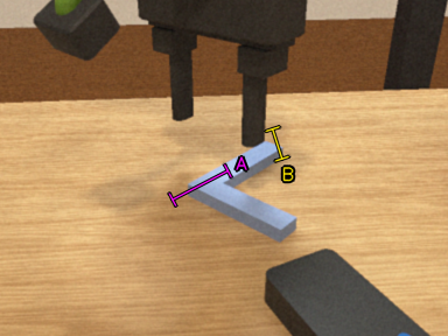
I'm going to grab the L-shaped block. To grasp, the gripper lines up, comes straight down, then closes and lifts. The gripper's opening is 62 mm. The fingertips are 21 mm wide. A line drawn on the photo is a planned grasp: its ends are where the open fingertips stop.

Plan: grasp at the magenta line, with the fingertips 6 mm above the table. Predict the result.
A finger hits the L-shaped block on the way in.
